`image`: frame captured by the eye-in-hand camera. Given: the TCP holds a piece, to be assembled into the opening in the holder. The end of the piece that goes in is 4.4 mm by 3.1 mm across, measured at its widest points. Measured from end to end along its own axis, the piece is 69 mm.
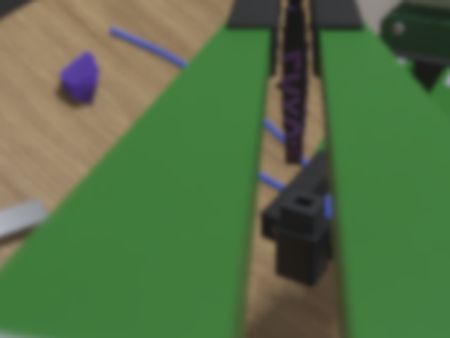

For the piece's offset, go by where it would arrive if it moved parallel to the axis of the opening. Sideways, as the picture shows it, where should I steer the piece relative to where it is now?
Further right

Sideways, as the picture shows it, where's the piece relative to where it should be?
Too far left

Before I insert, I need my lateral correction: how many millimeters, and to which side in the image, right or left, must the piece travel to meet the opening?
2.5 mm, right
